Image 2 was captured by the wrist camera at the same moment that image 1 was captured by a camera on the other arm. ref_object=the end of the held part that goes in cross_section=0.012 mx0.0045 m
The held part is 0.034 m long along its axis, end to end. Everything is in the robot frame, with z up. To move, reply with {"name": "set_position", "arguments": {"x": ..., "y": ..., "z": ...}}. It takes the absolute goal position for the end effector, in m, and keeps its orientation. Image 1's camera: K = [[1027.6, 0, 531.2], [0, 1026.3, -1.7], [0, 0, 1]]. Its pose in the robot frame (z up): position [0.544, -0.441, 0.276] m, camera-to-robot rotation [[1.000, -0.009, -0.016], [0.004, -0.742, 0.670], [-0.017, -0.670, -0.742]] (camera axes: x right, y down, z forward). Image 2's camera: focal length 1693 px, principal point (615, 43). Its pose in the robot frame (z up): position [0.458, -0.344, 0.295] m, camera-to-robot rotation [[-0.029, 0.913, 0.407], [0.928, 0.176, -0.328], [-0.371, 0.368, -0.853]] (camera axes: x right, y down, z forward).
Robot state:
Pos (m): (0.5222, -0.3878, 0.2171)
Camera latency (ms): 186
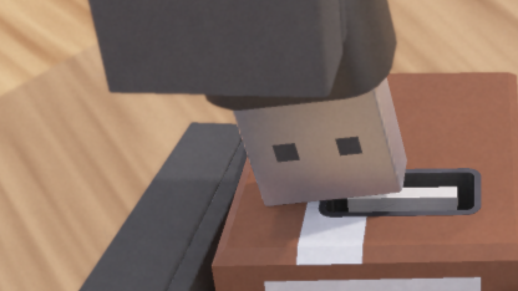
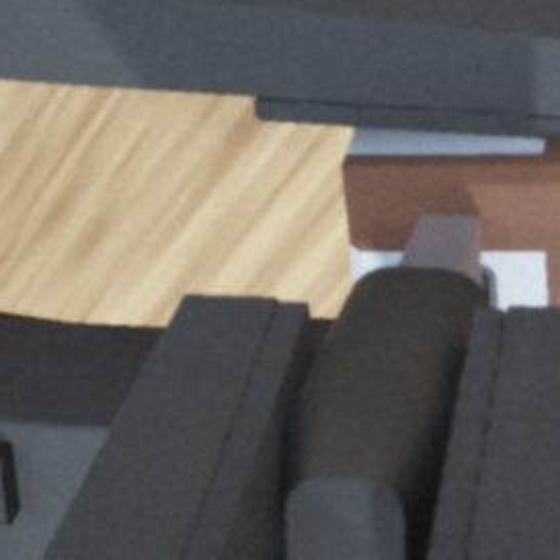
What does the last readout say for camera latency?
186 ms
